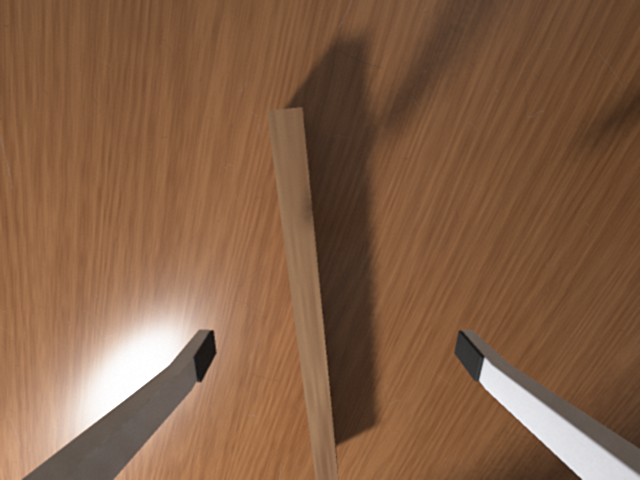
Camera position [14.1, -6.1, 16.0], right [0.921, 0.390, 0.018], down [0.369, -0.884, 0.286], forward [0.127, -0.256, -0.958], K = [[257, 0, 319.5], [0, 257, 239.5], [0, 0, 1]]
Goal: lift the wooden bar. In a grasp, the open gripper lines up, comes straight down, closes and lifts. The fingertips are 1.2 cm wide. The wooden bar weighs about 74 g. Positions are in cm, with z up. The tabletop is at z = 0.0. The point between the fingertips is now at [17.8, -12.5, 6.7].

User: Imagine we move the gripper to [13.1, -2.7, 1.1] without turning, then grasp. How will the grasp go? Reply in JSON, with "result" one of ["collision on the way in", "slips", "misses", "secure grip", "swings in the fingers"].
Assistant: {"result": "misses"}
